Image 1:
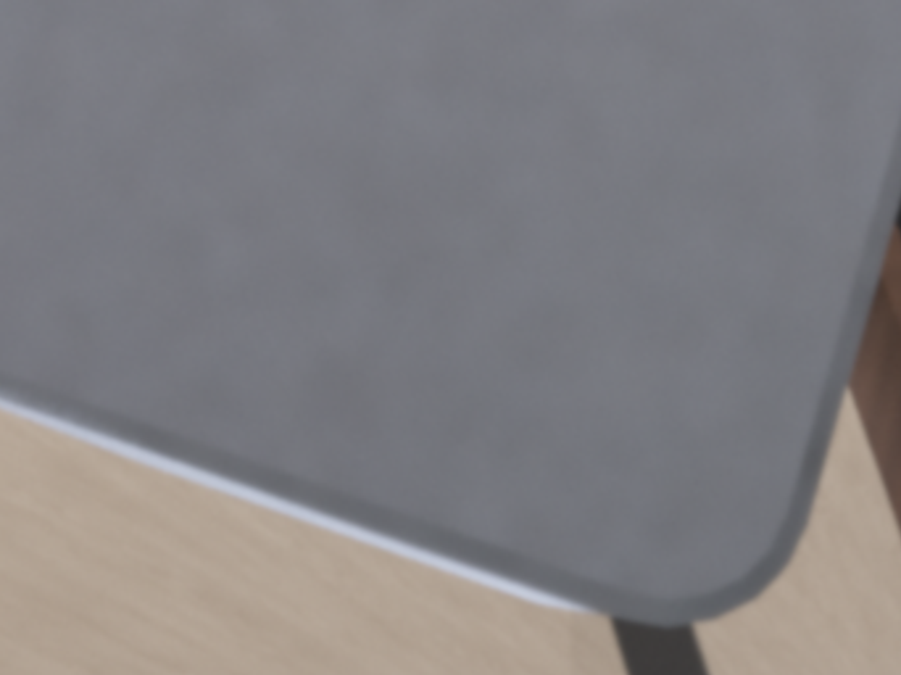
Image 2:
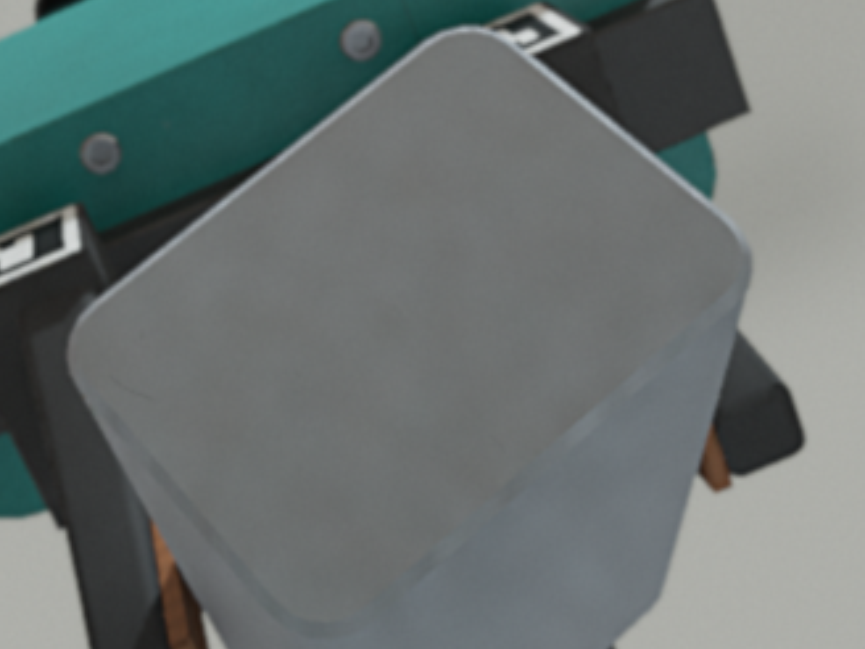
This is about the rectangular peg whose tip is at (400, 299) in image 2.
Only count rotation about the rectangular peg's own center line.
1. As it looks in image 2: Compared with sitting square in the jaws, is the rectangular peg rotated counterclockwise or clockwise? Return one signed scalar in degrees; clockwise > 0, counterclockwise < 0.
-19

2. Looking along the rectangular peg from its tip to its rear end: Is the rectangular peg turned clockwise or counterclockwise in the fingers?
counterclockwise

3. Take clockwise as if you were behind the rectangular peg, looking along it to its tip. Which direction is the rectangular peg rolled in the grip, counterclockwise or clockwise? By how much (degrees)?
19 degrees clockwise

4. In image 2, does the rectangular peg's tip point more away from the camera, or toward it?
toward
